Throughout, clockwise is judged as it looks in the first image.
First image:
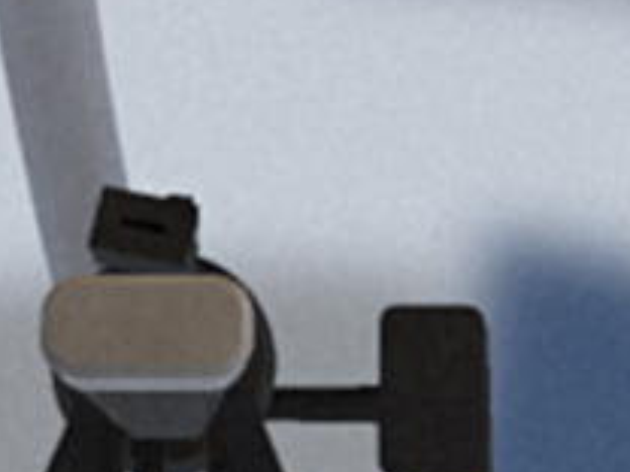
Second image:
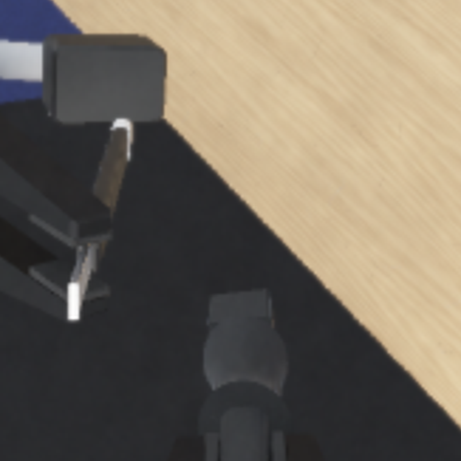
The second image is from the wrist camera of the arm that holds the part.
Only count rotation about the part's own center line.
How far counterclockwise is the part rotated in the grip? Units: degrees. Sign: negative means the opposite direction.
-6

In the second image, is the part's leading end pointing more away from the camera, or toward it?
Away

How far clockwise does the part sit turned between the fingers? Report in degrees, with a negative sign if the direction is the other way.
6
